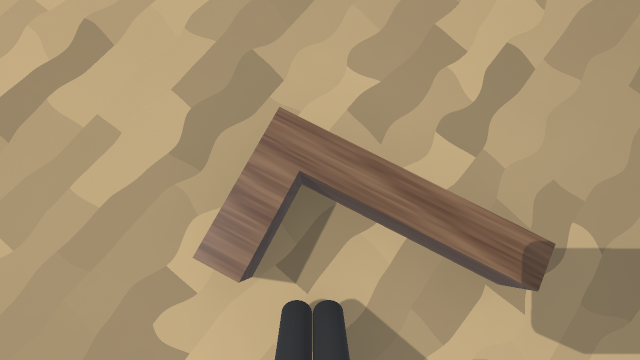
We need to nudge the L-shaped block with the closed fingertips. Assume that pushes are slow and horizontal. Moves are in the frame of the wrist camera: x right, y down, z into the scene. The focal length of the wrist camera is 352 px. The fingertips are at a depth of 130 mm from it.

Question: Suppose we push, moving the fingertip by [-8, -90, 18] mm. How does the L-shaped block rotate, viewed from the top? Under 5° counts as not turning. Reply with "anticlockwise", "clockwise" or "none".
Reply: clockwise

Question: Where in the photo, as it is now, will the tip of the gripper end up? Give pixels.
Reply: [293, 90]

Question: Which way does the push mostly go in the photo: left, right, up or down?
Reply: up
